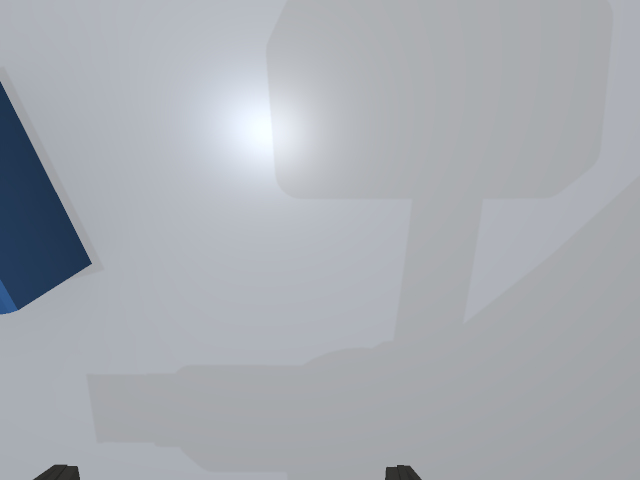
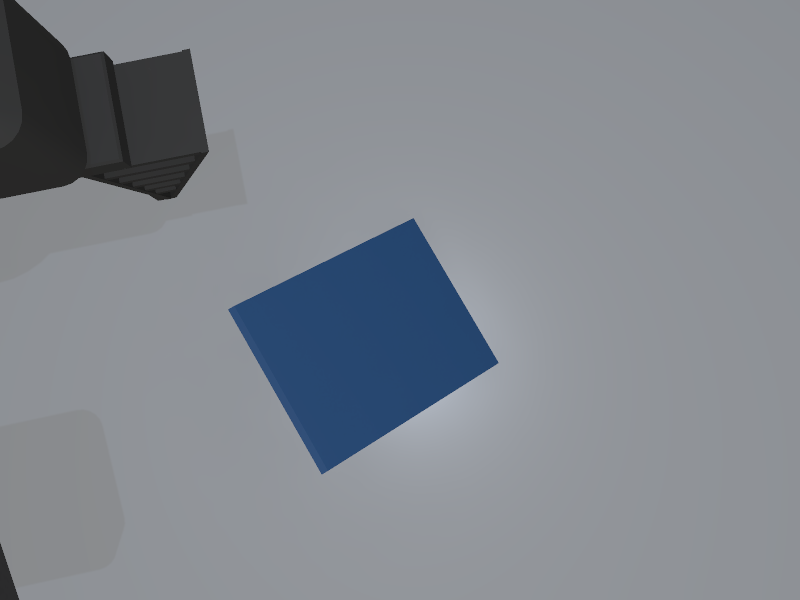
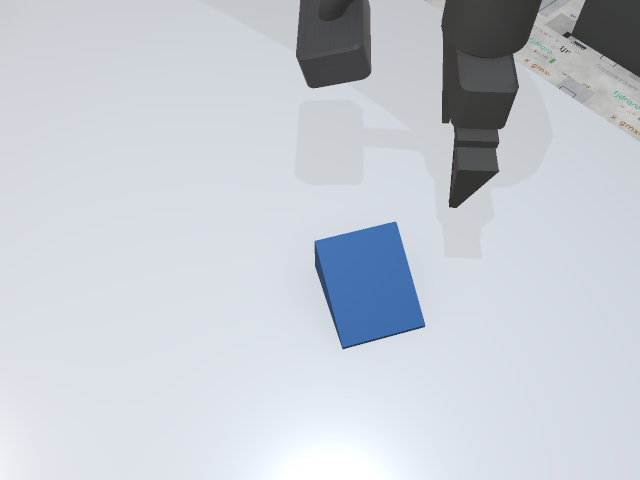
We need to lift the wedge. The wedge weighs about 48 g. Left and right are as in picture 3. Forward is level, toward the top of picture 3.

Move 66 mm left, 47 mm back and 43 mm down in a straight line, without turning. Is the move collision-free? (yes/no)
no
